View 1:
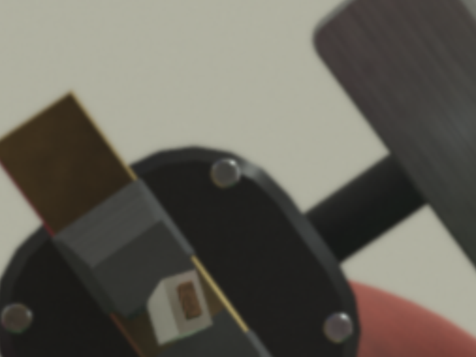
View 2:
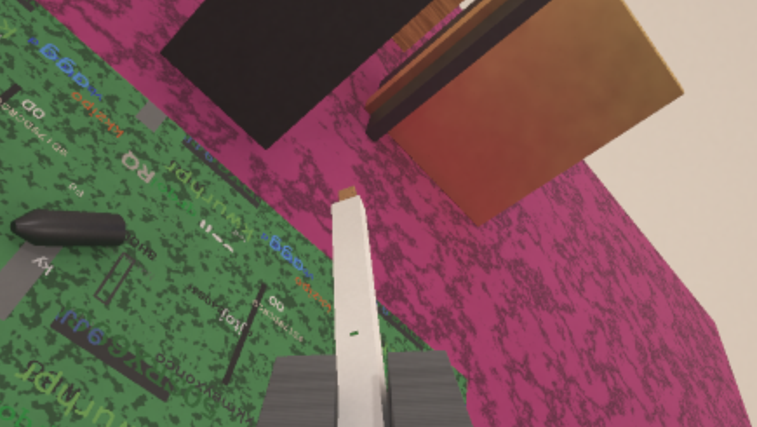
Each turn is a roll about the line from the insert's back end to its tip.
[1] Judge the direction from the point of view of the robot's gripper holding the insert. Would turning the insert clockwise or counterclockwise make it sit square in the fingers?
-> Clockwise
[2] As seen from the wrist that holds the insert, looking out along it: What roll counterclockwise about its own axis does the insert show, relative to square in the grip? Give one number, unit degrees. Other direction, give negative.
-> 18
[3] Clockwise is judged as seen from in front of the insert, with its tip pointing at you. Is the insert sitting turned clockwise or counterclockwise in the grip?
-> Clockwise
